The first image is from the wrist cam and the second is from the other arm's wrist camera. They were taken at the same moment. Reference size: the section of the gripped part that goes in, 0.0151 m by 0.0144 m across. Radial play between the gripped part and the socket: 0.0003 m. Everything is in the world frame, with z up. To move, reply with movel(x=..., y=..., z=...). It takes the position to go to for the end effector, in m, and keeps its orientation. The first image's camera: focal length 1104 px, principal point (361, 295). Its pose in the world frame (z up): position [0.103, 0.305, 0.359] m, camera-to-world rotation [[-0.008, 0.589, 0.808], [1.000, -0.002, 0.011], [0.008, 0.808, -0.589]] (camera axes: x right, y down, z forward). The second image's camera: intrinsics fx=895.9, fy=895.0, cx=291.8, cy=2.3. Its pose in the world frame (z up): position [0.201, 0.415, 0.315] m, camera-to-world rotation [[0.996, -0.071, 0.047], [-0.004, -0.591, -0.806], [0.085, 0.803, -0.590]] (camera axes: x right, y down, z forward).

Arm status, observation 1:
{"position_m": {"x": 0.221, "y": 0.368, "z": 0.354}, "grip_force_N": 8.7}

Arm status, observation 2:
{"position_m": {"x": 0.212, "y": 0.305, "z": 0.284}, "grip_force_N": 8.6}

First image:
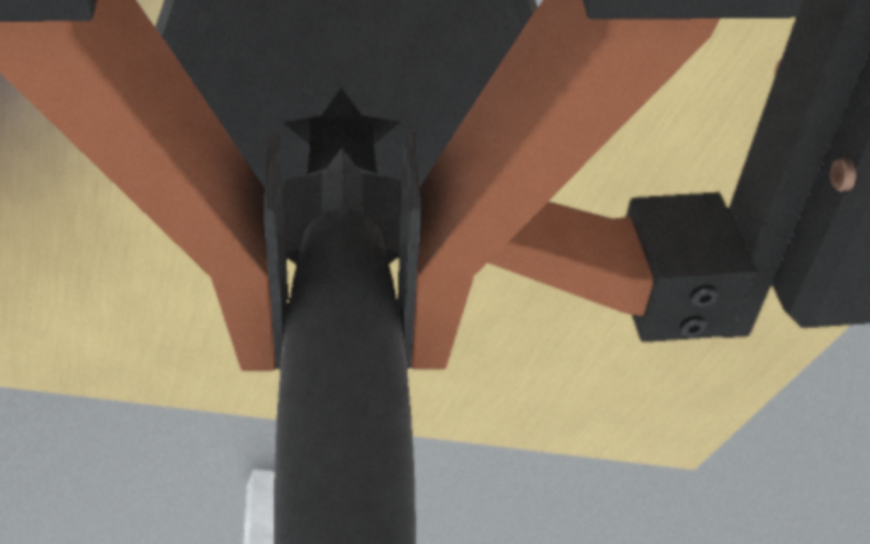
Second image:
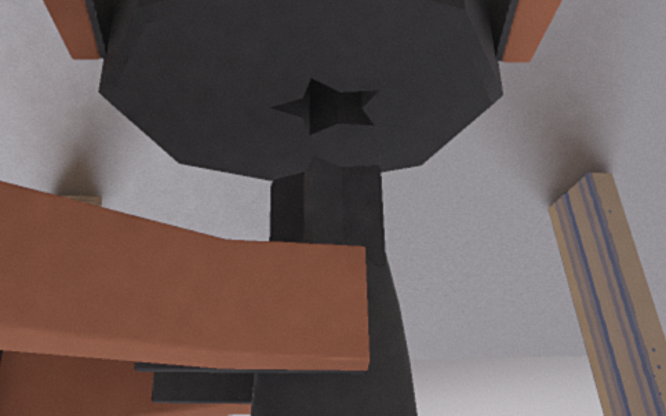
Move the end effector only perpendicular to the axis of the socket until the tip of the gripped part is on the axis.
movel(x=0.212, y=0.305, z=0.284)

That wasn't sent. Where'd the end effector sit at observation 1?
{"x": 0.221, "y": 0.368, "z": 0.354}
